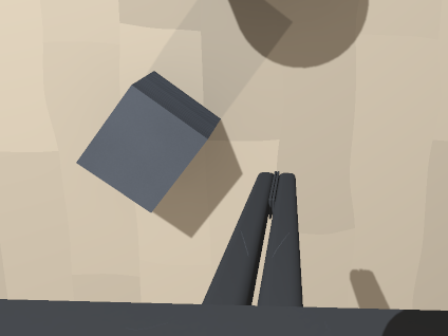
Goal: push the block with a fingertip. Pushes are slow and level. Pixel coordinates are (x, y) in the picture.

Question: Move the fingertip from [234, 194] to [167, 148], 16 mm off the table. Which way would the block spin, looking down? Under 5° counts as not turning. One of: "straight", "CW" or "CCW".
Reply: straight
